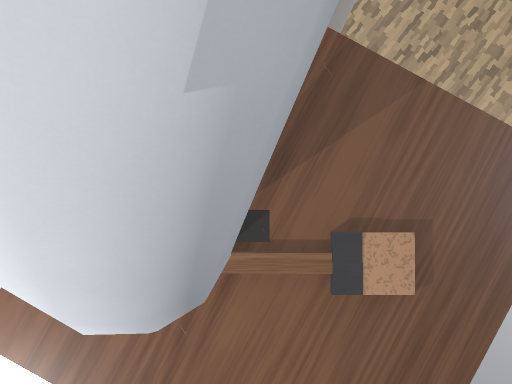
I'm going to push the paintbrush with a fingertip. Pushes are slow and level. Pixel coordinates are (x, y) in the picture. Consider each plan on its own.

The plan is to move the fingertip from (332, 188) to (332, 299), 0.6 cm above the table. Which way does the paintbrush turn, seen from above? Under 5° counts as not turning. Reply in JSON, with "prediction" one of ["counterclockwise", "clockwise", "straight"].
{"prediction": "clockwise"}

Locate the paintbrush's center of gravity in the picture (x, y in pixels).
(327, 262)

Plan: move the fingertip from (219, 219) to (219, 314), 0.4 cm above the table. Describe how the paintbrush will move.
It slides, and turns counterclockwise by about 25° (seen from above).

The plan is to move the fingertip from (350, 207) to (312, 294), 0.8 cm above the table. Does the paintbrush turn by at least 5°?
No.

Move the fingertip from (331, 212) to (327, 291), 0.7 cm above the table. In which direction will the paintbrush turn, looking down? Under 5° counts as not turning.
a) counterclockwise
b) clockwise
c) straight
b

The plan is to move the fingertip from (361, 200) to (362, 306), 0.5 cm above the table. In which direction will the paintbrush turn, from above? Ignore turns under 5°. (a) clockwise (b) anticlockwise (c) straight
a

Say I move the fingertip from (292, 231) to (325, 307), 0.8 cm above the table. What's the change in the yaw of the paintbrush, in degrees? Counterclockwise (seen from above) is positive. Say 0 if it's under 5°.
39

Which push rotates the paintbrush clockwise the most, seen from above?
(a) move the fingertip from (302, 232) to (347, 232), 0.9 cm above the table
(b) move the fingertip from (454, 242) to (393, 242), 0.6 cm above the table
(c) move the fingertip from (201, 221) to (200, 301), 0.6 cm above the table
(a)

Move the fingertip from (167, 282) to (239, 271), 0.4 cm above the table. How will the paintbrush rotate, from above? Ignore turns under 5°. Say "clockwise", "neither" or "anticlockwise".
neither

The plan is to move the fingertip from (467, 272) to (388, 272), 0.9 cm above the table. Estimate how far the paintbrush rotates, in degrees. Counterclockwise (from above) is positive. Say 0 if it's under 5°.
0

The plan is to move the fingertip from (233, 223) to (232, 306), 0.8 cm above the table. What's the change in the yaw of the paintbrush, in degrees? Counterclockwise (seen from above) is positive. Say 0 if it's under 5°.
25

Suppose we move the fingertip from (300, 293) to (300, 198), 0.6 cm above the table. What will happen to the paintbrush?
It slides, and turns clockwise by about 45° (seen from above).

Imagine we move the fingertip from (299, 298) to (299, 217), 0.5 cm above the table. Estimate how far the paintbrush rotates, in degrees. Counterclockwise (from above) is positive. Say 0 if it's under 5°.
-37
